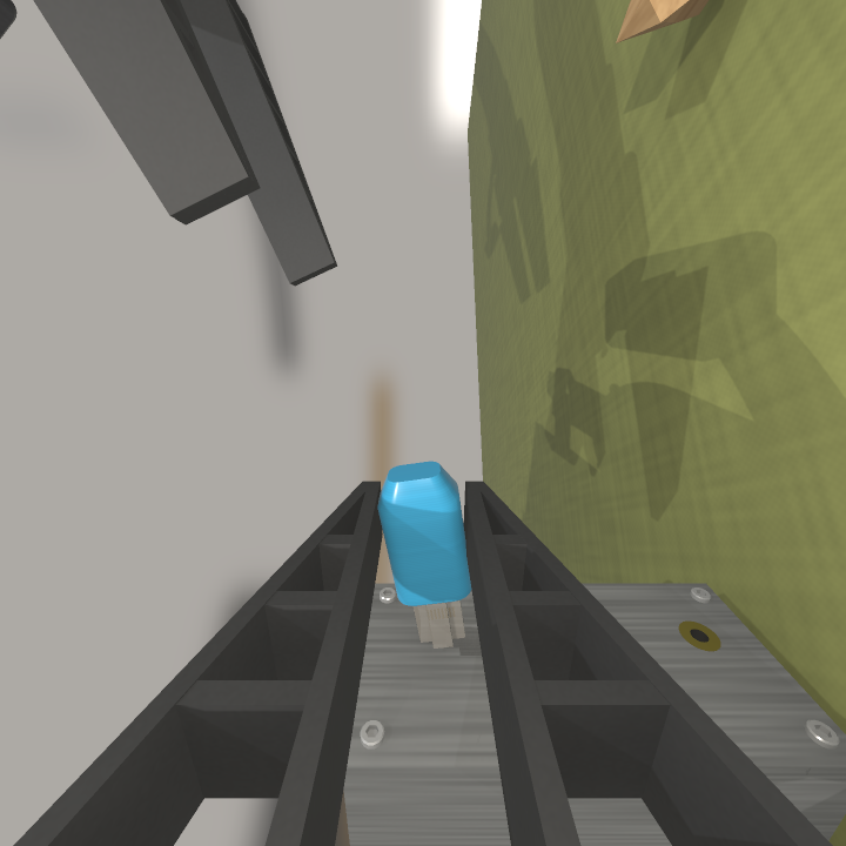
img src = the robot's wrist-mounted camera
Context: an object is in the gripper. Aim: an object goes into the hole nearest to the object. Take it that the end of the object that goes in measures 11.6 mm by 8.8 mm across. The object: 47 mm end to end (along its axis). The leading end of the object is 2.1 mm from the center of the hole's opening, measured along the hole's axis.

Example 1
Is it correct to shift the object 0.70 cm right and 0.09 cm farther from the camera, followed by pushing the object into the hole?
Not yet. Swing the object's tail end 9 degrees right, pivoting on its tip. Then make that move, and guide it straight in.
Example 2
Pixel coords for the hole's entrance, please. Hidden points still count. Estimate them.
[468, 635]
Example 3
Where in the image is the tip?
[442, 630]
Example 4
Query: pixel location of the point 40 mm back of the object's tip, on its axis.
[419, 500]
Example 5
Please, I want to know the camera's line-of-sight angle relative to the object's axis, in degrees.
42 degrees
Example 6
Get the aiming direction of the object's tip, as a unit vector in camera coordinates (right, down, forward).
[0.15, 0.93, 0.35]
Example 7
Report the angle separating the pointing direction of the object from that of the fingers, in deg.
89 degrees
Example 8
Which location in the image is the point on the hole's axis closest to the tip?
[469, 629]
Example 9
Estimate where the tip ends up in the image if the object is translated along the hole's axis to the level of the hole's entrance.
[442, 636]
